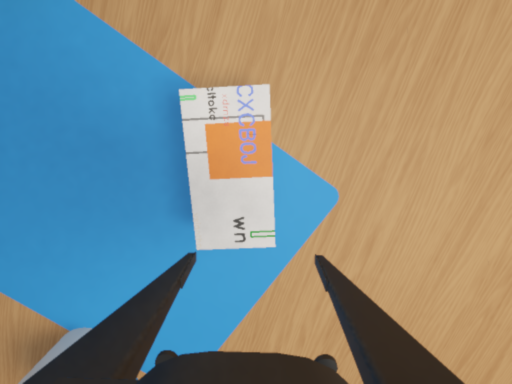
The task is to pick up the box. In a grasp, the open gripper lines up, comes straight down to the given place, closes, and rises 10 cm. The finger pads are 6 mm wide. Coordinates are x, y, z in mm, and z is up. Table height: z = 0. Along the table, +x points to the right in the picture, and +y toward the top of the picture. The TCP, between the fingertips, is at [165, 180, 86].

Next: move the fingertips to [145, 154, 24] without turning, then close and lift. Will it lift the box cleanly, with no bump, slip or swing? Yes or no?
No

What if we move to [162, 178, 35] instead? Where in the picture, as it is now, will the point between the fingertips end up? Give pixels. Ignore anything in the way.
[253, 227]

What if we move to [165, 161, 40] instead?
[256, 251]

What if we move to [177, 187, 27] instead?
[272, 214]
